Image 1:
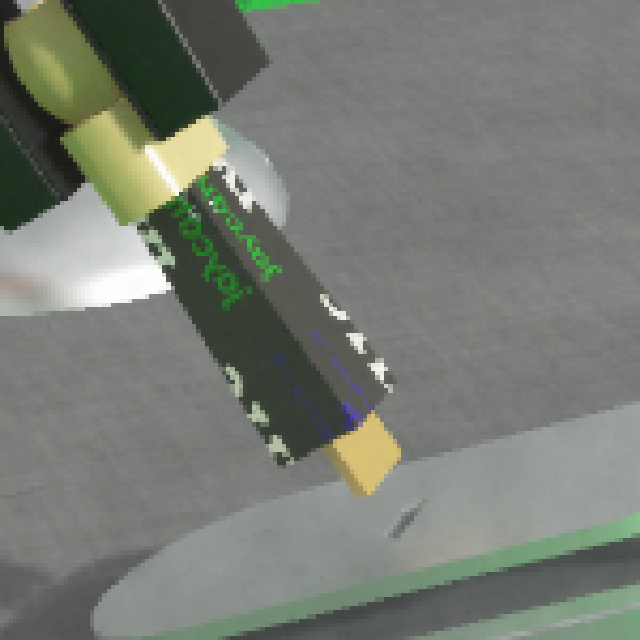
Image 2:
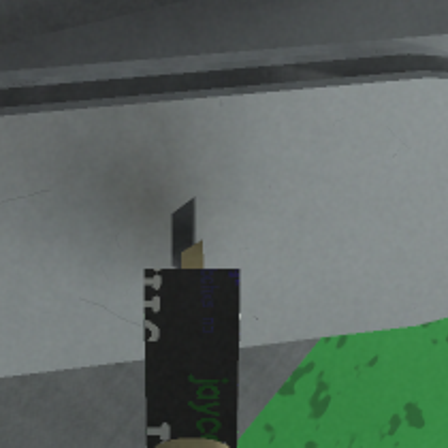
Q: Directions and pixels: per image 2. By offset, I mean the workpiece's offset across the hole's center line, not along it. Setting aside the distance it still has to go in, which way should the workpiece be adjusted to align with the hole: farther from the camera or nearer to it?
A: Nearer

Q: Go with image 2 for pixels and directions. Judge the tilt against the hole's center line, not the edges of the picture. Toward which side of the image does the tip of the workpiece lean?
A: Right

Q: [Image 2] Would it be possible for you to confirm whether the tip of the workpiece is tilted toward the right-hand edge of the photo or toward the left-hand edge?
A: It is tilted toward the right-hand edge.
